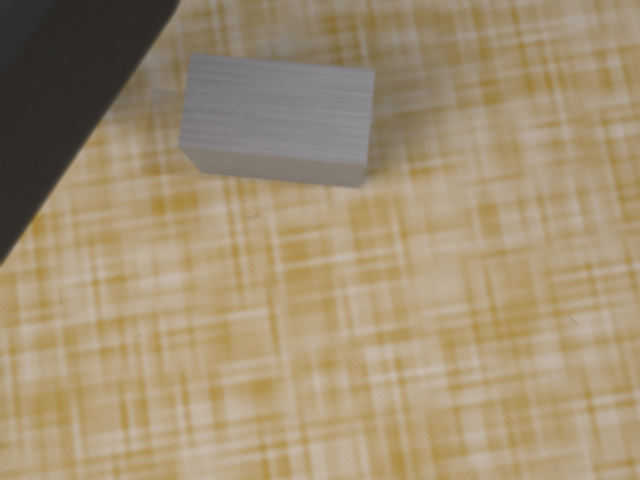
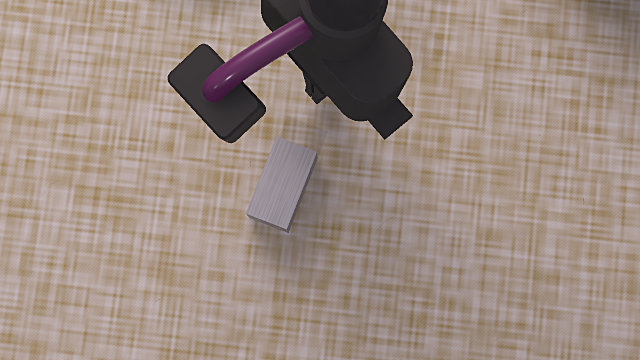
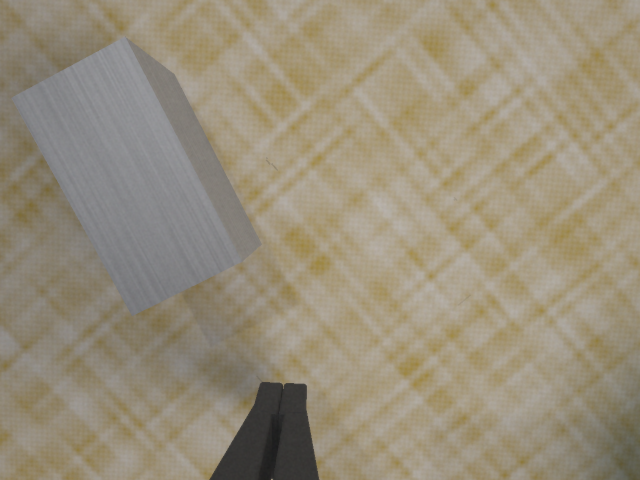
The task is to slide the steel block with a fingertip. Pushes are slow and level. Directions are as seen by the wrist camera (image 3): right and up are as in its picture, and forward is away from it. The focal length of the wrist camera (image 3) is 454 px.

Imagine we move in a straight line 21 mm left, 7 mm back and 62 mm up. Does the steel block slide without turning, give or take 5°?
No
